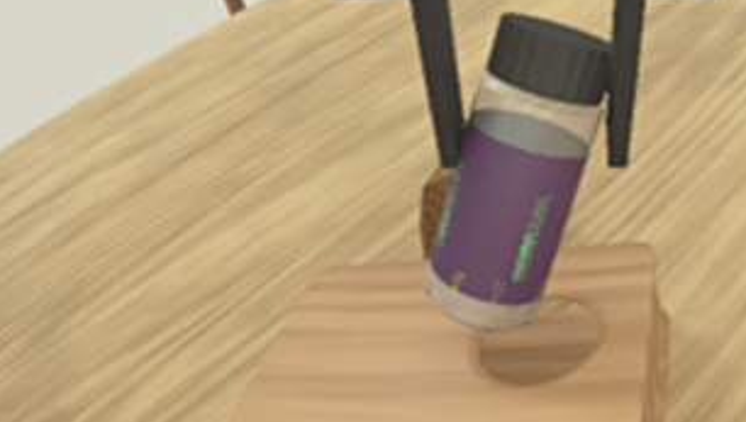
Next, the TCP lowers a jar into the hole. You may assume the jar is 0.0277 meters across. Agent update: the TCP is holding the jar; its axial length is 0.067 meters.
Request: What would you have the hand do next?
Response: Tilt the jar's back end 33° to the left and 3° nearer to the camera, pivoting on its lower end. Move the jar 10 mm to the right and 9 mm nearer to the camera. Then slide it straight in.
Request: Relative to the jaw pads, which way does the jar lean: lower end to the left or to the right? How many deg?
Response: Left, 17°
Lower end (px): (478, 302)
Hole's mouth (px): (536, 335)
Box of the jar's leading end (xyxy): [430, 276, 526, 330]
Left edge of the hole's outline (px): (477, 357)
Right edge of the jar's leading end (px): (525, 308)
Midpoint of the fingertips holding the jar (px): (534, 143)
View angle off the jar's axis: 61°
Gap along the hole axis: 8 mm
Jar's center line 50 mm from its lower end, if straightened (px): (408, 121)
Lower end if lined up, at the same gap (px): (527, 310)
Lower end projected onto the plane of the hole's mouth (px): (489, 326)
